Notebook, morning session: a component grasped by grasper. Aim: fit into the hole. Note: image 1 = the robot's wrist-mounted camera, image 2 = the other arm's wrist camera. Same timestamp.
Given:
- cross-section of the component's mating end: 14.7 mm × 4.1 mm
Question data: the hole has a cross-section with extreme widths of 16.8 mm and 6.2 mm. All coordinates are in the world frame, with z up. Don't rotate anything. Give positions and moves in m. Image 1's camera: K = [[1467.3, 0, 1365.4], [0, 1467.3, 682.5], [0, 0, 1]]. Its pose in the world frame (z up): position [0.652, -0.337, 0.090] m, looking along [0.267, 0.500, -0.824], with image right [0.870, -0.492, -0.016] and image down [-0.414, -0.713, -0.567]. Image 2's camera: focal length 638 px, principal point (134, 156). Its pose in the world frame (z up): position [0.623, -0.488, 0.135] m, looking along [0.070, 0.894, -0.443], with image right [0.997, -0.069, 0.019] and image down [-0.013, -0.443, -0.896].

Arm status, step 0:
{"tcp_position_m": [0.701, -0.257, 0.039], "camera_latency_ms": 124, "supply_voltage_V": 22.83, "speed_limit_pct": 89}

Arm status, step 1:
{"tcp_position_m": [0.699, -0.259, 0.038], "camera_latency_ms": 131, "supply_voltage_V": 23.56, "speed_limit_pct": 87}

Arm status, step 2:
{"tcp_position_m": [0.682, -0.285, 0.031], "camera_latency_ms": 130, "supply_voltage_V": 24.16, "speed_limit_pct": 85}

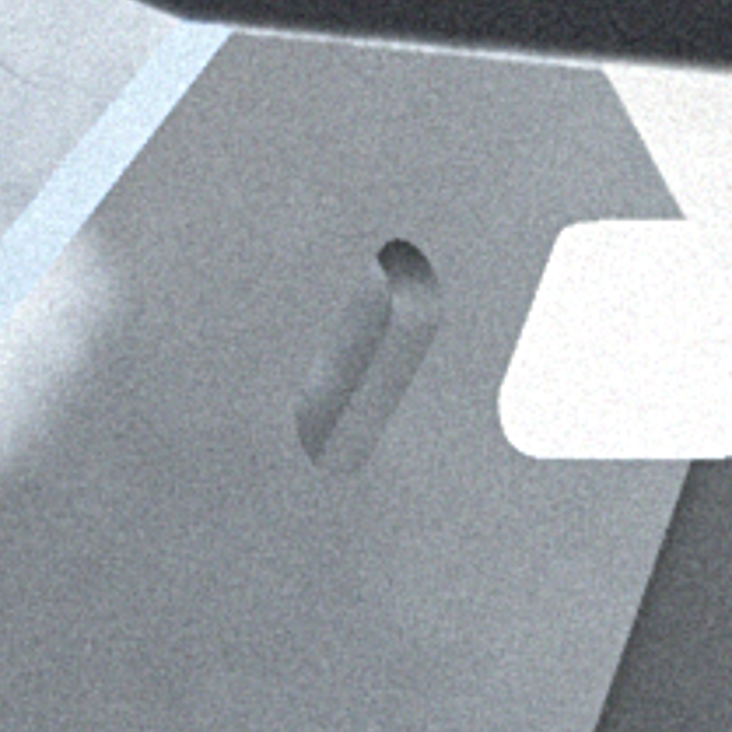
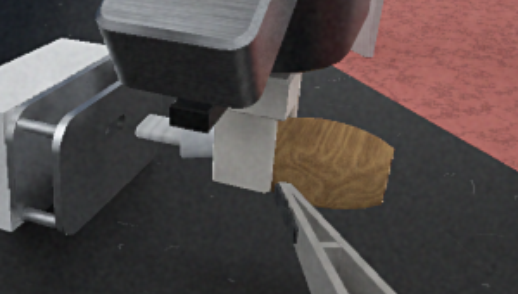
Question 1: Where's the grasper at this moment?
[0.682, -0.285, 0.031]
